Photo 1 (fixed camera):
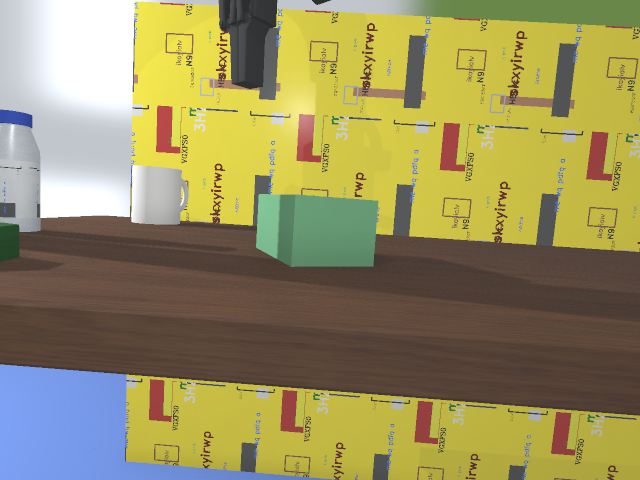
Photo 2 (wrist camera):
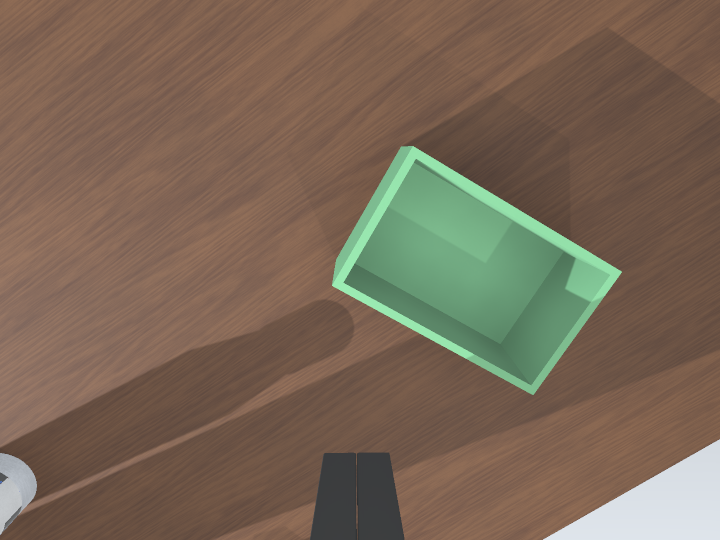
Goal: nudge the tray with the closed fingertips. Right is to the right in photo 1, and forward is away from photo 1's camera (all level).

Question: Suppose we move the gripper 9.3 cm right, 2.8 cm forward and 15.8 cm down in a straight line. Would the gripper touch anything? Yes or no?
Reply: Yes
